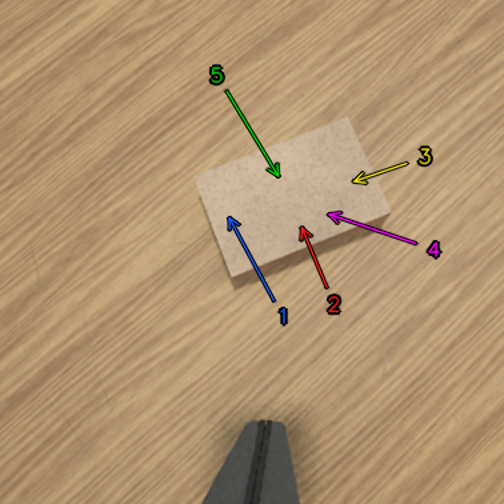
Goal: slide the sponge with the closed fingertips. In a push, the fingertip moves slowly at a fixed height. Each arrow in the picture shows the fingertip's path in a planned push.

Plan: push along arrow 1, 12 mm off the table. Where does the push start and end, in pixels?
From (273, 300) to (229, 217)

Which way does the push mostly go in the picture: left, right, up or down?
up

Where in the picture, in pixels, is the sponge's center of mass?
(292, 200)

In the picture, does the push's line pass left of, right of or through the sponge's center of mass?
Left of it

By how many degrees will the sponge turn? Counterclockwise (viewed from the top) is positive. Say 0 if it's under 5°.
-30
